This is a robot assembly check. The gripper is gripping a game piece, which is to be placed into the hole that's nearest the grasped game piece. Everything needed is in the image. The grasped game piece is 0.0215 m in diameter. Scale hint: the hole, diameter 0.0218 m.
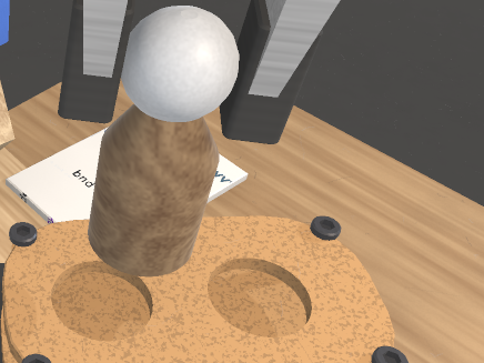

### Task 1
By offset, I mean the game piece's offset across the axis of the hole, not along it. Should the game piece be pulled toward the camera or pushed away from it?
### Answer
pulled

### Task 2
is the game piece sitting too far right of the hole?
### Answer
yes

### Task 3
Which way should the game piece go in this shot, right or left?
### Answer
It should go left.

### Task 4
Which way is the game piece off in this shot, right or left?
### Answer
It's off to the right.
